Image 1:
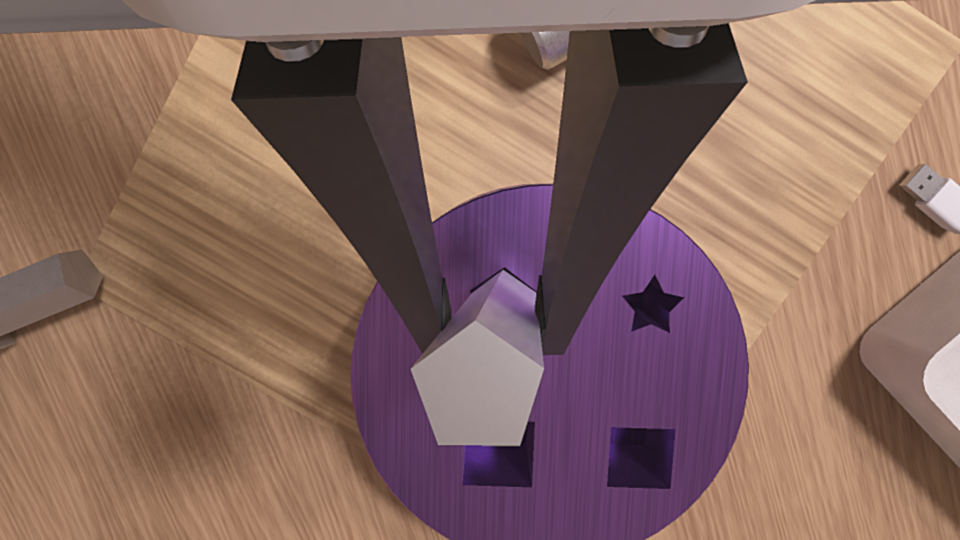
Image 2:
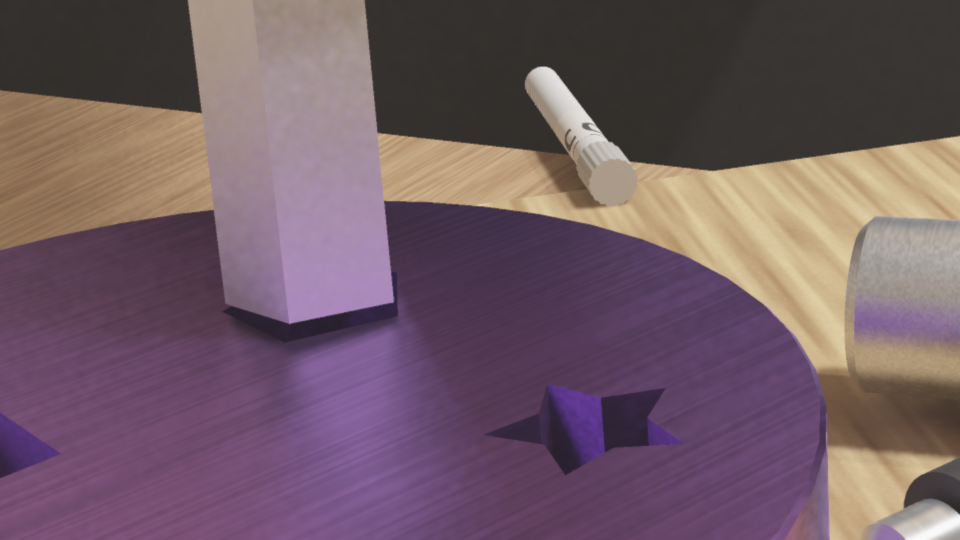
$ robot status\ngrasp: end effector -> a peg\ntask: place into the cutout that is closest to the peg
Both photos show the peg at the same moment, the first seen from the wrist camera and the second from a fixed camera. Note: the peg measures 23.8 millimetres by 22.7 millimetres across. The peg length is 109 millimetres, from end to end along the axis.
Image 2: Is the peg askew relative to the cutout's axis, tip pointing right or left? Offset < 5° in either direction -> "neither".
neither
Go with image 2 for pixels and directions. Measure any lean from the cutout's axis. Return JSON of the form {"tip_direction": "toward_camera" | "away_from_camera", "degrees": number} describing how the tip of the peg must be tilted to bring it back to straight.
{"tip_direction": "away_from_camera", "degrees": 6}
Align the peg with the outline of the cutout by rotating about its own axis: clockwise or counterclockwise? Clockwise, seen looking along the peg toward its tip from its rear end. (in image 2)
Clockwise
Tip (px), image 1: [503, 303]
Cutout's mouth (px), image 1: [503, 302]
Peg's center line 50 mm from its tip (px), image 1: [496, 328]
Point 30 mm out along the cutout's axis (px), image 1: [505, 321]
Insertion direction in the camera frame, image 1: [0.02, -0.15, 0.99]
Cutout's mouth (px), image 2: [318, 301]
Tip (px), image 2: [317, 294]
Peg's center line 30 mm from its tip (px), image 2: [293, 78]
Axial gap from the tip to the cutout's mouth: 1 mm
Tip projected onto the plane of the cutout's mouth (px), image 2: [318, 302]
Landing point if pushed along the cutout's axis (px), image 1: [503, 302]
